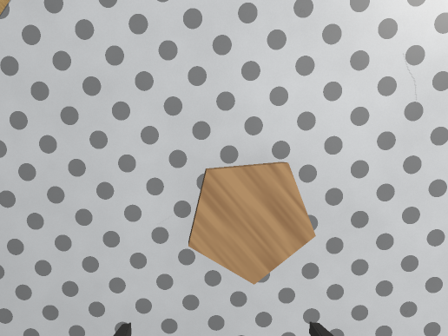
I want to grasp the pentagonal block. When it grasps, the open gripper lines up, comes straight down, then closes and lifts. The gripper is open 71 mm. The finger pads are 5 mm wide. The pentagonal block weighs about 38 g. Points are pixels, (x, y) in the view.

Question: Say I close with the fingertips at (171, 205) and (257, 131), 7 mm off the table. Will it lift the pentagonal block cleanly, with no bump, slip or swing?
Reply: No
